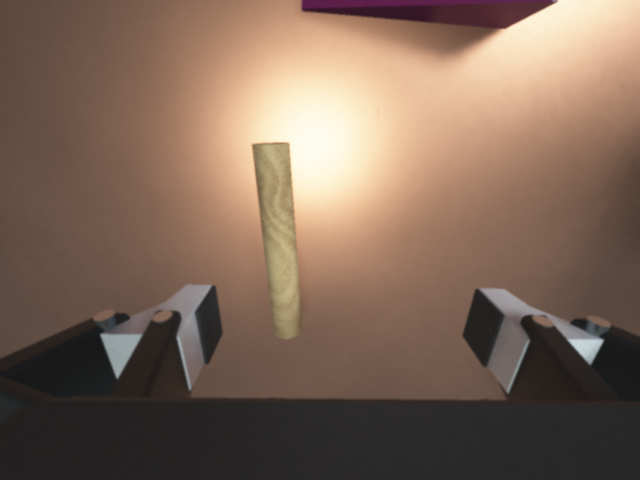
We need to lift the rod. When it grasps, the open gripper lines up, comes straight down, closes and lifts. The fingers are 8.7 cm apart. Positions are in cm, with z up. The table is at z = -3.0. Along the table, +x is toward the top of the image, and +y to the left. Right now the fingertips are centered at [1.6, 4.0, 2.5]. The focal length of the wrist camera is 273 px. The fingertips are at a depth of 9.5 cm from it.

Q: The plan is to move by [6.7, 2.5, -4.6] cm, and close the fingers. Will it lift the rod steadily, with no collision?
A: No

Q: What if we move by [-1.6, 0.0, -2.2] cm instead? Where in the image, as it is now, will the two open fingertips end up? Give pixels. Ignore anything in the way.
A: [241, 309] and [436, 311]

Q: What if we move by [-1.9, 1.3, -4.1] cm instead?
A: [226, 290] and [395, 292]

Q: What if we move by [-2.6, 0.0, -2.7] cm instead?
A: [246, 319] and [428, 321]

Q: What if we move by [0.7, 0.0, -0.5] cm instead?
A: [221, 284] and [465, 287]
